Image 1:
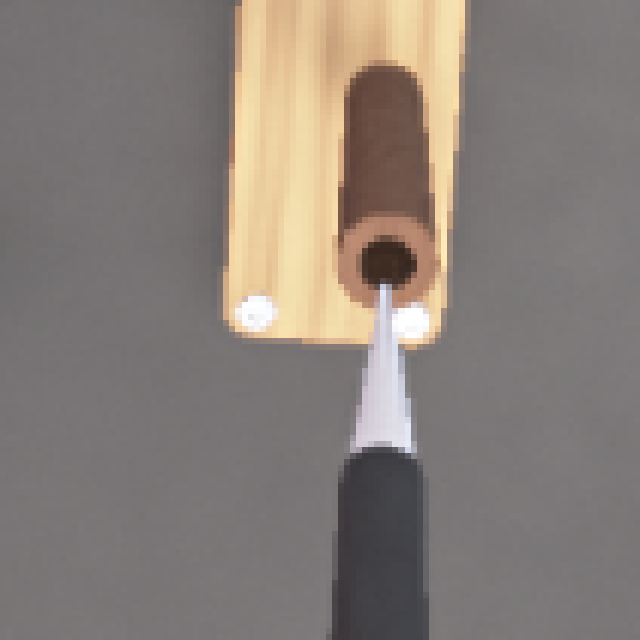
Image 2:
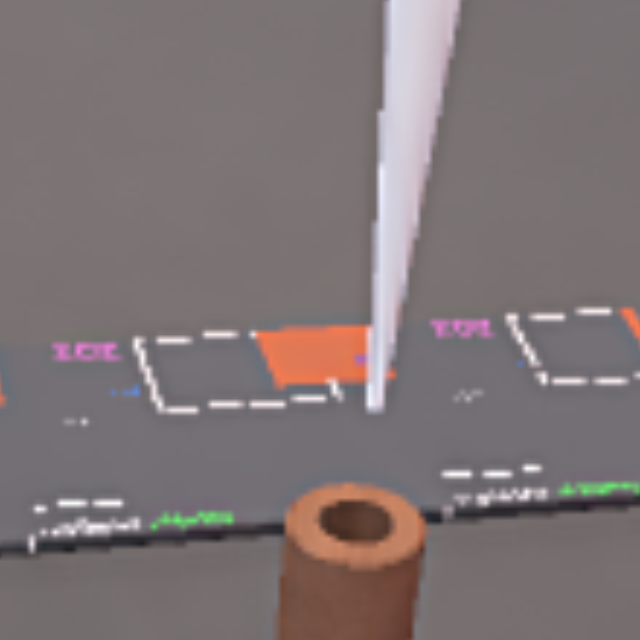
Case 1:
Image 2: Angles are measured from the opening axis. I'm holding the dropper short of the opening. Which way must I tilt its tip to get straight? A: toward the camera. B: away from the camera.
B
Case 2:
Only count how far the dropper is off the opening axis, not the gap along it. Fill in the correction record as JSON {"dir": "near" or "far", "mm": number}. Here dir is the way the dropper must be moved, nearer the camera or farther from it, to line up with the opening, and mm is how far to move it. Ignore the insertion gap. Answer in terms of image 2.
{"dir": "far", "mm": 1.5}
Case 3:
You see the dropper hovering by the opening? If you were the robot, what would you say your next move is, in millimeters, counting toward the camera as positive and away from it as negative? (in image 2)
-1.5 mm
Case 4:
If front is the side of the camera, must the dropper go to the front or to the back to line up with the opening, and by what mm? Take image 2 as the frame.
To the back, 1.5 mm.
